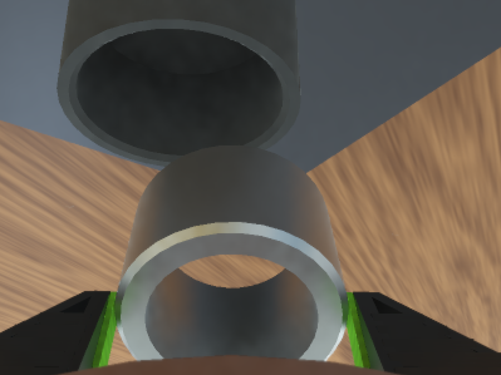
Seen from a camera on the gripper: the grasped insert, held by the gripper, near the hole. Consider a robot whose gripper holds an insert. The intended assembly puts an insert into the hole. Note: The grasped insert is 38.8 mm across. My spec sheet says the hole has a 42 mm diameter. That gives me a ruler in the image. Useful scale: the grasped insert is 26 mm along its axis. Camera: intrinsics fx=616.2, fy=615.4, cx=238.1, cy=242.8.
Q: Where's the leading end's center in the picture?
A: (232, 232)
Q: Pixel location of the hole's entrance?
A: (180, 106)
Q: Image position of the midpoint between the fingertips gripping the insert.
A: (231, 301)
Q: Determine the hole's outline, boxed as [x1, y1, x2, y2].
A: [75, 34, 283, 160]
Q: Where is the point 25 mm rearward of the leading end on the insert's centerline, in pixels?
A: (231, 317)
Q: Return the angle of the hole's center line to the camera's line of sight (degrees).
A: 54°
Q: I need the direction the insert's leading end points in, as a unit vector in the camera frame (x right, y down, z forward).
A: [-0.01, -0.58, 0.81]
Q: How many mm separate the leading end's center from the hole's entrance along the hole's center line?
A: 24.9 mm
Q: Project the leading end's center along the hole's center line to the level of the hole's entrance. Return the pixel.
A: (232, 127)
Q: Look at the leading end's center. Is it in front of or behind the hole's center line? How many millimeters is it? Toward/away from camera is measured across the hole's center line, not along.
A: behind, 7.0 mm
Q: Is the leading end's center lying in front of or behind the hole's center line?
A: behind
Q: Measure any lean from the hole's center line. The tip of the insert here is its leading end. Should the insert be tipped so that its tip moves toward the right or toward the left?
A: Its tip should move toward the left.
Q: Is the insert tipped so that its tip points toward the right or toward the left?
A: Its tip points toward the right.
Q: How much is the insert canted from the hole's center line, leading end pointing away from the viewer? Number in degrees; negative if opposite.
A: 31
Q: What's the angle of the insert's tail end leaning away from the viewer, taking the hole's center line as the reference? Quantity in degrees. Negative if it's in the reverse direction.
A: -31
